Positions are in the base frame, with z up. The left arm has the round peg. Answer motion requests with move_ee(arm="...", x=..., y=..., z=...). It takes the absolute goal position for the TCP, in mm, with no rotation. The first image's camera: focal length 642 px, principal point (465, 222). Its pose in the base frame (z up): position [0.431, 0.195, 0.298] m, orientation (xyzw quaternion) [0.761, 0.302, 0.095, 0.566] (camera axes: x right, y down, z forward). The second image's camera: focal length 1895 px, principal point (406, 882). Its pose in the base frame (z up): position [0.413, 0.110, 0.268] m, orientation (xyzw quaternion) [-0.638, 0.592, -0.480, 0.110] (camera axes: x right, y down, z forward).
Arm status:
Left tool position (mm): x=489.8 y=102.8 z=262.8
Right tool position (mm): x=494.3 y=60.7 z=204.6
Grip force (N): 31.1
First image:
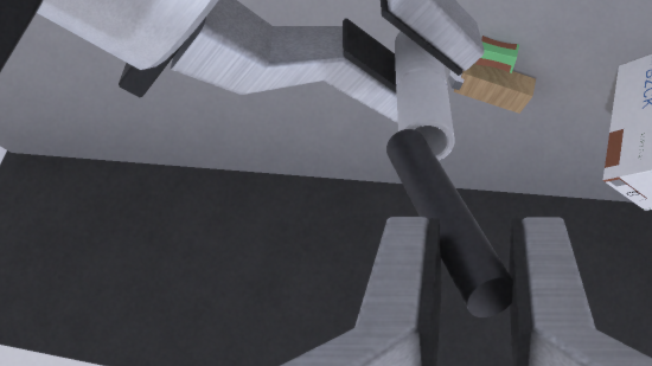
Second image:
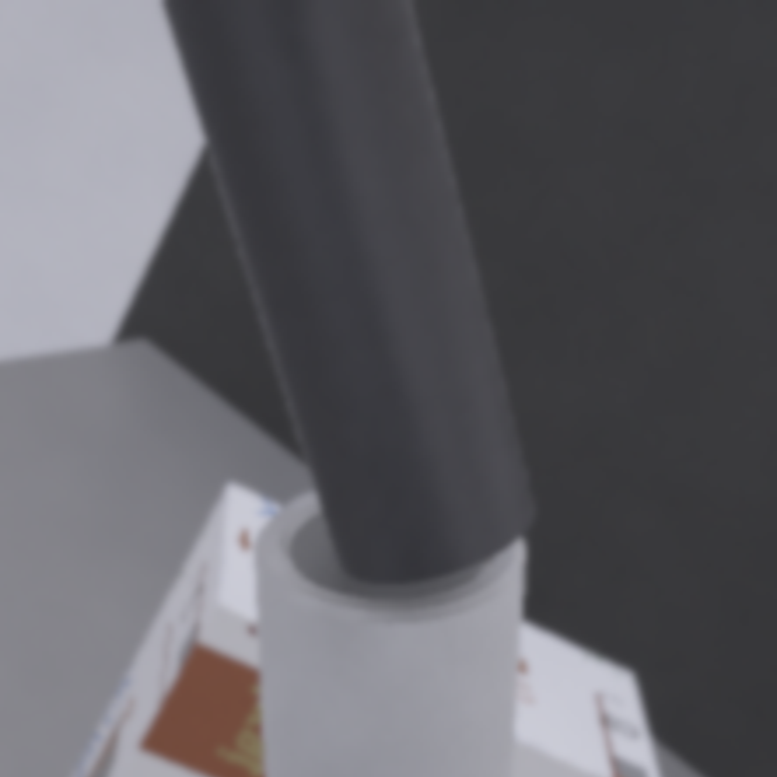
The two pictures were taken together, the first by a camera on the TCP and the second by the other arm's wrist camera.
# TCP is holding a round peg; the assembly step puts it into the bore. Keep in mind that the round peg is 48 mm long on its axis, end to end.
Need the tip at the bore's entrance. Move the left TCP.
move_ee(arm="left", x=494.7, y=102.3, z=259.4)

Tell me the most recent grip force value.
31.1 N

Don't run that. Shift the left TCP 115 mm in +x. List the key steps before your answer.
Now at x=489.8 y=102.8 z=262.8
Move by x=115.0 y=0.0 z=0.0
x: 489.8 + 115.0 = 604.8
y: 102.8 + 0.0 = 102.8
z: 262.8 + 0.0 = 262.8
=> move_ee(arm="left", x=604.8, y=102.8, z=262.8)
